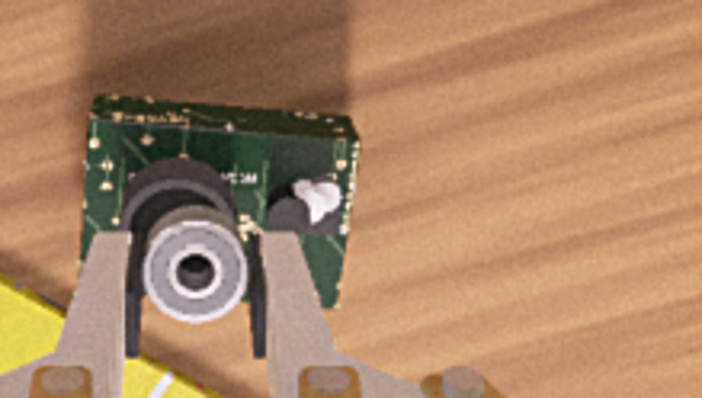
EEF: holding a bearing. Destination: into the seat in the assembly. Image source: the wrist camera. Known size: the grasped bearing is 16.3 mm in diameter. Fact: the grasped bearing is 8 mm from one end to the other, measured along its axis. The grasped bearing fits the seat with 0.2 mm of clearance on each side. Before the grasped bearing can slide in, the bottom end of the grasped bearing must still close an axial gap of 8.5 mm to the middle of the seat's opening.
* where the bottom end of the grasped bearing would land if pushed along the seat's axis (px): (195, 231)
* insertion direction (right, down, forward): [0.00, -0.28, 0.96]
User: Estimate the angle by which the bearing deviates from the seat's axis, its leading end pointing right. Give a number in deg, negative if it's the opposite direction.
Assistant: 0.0
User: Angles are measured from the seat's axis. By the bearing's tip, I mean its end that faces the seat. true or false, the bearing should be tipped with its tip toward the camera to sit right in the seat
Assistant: true
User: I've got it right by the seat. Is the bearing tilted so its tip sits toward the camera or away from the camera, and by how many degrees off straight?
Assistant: Tip away from the camera, 6.9°
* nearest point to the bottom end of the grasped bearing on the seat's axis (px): (176, 257)
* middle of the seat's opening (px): (177, 233)
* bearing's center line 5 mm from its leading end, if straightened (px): (195, 269)
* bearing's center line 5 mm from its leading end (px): (195, 265)
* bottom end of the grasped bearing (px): (195, 254)
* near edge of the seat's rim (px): (178, 188)
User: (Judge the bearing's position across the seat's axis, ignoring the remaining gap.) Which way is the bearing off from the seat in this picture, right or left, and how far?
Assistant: Right, 3.0 mm
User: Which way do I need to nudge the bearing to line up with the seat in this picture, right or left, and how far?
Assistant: Left, 3.0 mm
